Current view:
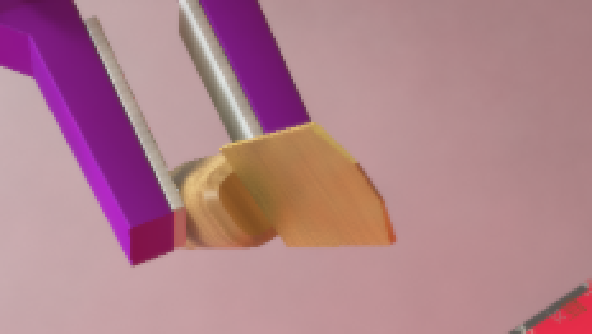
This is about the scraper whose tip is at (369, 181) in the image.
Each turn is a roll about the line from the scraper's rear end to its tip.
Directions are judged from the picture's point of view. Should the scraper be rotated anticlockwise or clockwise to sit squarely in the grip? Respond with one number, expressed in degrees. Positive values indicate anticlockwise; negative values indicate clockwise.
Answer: -15
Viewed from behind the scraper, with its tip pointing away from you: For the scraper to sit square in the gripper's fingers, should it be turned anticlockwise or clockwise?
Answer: anticlockwise
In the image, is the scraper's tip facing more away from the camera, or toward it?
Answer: toward
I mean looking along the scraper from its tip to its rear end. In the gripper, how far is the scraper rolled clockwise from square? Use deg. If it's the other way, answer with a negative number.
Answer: -15
